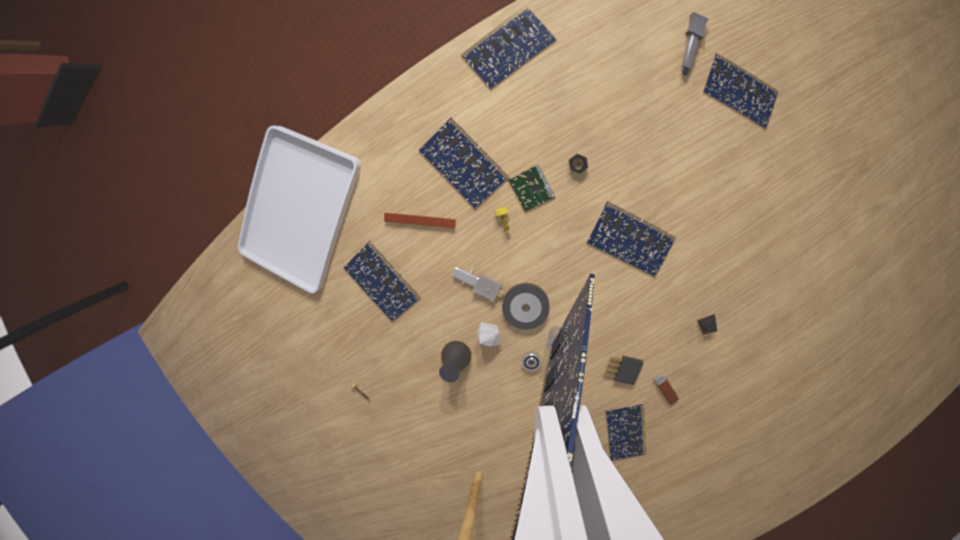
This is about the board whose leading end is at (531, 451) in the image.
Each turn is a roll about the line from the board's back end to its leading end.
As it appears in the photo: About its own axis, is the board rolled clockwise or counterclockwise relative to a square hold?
clockwise
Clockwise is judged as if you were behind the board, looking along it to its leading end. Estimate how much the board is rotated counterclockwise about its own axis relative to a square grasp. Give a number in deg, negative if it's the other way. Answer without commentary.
-13.2
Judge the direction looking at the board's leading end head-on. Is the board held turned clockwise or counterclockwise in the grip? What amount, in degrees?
counterclockwise, 13.2 degrees
